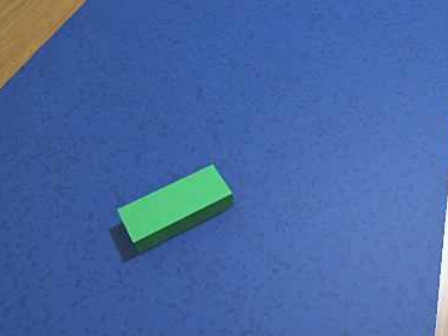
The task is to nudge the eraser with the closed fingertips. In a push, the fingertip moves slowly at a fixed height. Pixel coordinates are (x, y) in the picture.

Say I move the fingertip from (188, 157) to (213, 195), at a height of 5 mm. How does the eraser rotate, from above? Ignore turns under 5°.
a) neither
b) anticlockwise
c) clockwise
c
